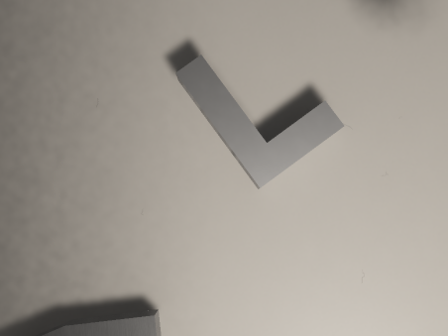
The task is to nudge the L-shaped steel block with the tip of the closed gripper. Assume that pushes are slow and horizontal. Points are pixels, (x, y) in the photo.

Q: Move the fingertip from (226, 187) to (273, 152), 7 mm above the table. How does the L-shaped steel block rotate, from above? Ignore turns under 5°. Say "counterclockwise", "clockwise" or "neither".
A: counterclockwise
